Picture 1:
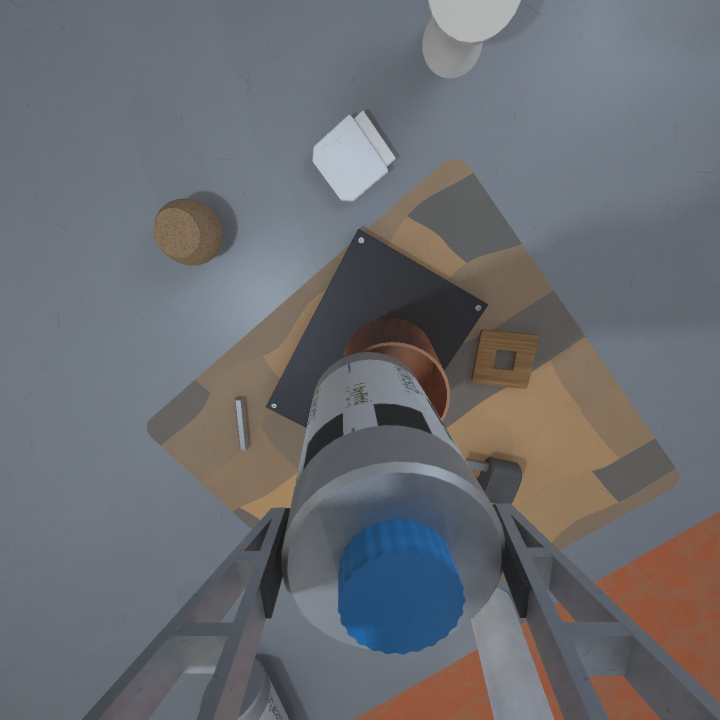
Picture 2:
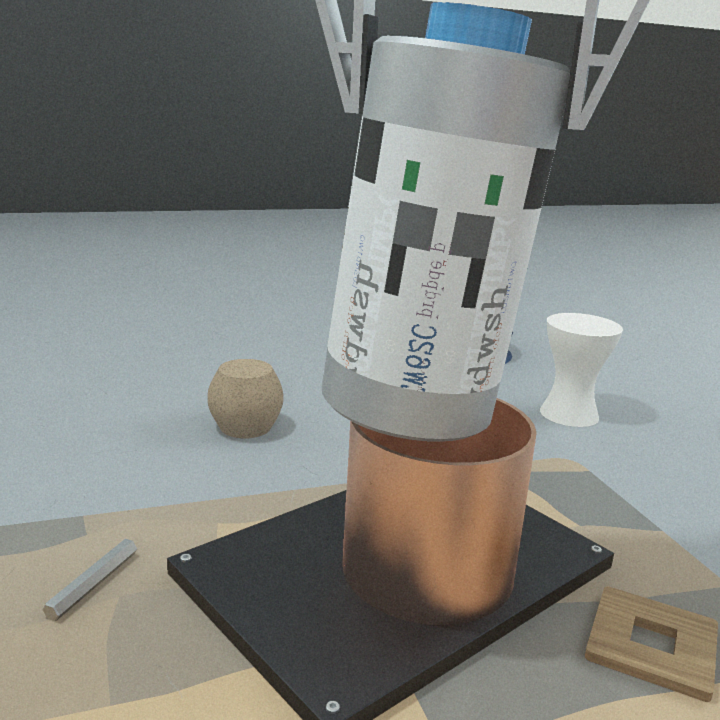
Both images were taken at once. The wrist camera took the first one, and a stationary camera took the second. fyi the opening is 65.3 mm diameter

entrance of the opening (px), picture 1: [391, 398]
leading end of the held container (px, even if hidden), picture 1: [367, 404]
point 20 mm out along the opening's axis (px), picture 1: [392, 412]
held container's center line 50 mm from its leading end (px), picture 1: [374, 444]
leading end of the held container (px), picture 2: [405, 404]
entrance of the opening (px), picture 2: [442, 420]
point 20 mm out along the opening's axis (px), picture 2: [447, 370]
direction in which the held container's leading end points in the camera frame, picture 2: [-0.16, 0.93, 0.33]
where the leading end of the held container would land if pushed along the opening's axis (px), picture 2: [404, 415]
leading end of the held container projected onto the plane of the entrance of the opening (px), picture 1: [367, 401]

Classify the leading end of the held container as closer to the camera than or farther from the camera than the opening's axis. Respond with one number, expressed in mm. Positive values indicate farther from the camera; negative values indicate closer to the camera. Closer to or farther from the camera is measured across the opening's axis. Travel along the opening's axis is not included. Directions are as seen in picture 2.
1

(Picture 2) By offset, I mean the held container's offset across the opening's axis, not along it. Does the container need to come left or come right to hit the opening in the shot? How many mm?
Right, 14 mm

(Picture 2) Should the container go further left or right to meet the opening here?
right

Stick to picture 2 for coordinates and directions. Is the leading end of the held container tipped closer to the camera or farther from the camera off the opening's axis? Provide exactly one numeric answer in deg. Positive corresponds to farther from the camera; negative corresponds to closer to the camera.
-2

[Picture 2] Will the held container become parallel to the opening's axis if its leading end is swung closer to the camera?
no

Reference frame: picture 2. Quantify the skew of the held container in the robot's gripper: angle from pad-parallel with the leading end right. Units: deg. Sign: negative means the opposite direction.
-5

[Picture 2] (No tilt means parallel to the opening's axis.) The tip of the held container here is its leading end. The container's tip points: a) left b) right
a

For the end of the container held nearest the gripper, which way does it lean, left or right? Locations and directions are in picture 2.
right
